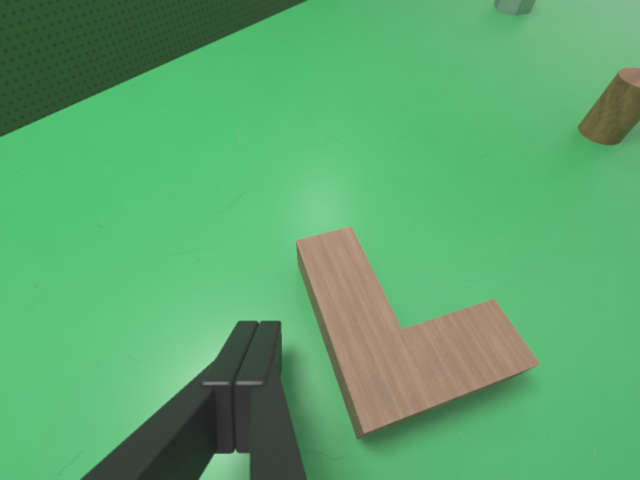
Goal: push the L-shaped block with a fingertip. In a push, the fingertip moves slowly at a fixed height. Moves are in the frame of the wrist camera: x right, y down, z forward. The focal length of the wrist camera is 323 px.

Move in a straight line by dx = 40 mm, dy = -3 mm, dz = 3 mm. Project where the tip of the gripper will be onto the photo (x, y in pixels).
[359, 335]

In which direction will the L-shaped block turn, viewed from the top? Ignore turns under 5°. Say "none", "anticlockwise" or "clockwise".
none
